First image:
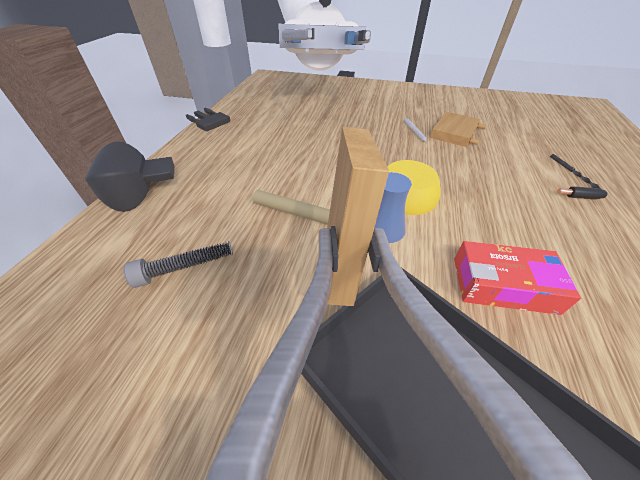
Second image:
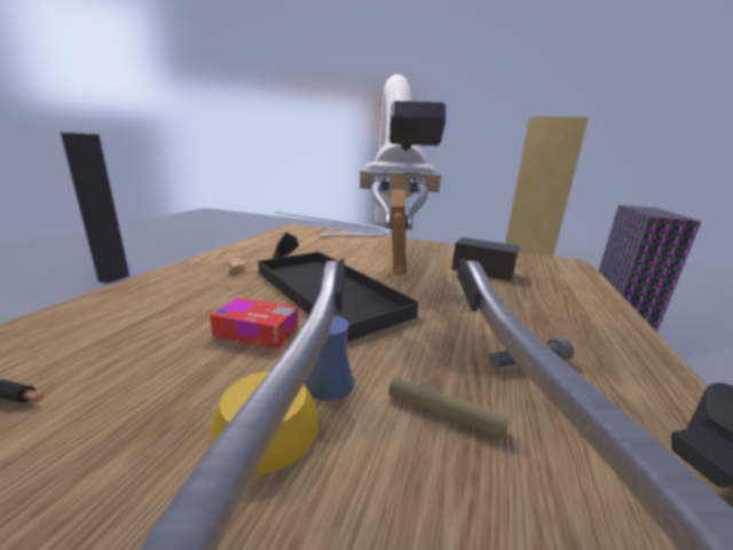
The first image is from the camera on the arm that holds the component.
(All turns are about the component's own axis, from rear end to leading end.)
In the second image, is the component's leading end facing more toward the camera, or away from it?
toward
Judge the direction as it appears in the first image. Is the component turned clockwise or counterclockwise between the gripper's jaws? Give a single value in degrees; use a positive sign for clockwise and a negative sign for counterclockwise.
6
